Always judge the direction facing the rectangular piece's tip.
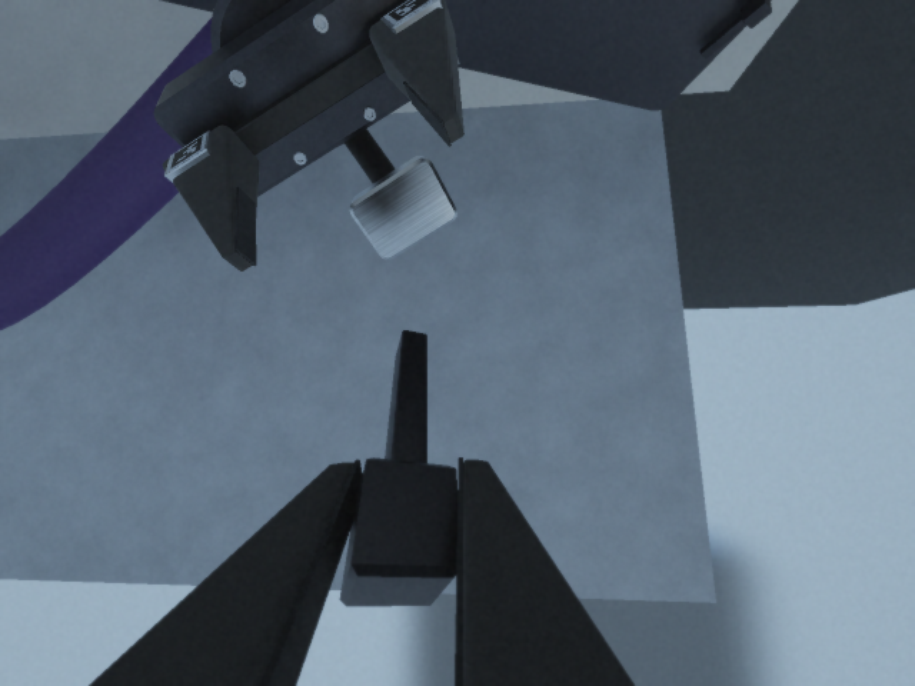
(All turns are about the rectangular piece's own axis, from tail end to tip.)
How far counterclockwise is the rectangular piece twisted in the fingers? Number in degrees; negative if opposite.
+20
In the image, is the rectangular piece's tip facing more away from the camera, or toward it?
Away
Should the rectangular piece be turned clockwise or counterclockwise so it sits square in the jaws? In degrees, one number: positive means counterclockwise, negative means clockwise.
-20
